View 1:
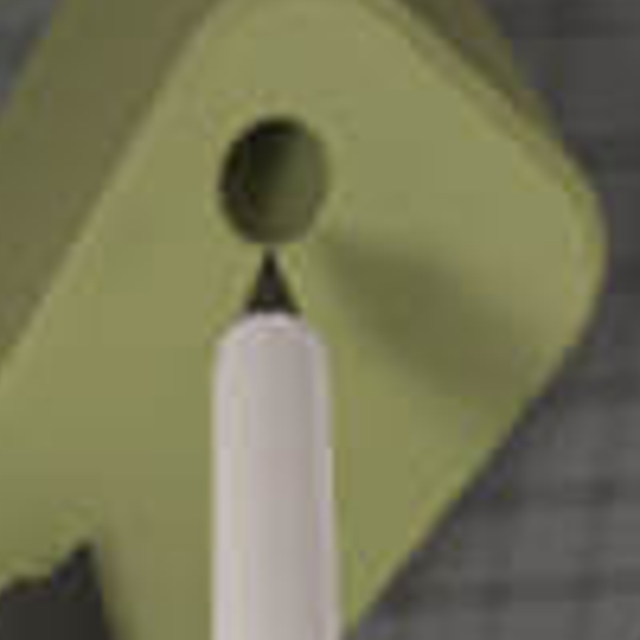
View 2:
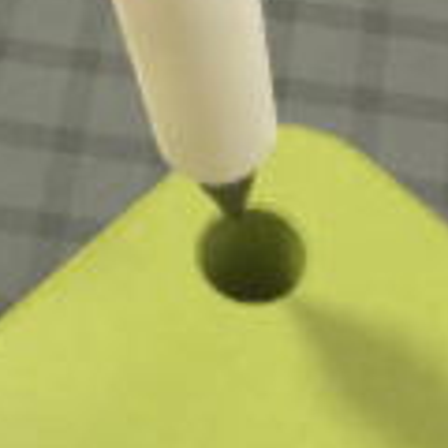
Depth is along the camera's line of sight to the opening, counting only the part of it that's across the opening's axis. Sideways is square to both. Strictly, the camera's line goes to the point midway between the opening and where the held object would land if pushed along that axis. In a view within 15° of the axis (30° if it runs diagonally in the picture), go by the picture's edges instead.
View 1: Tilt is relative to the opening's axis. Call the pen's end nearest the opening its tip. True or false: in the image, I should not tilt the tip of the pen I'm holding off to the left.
False
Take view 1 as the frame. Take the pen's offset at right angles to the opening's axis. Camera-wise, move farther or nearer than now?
Nearer
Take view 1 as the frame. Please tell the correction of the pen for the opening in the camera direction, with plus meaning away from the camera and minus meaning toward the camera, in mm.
-0.7 mm
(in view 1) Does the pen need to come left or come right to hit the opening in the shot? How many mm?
Right, 2.5 mm
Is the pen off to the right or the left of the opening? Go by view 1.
It's off to the left.
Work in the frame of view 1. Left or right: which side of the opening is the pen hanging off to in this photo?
left
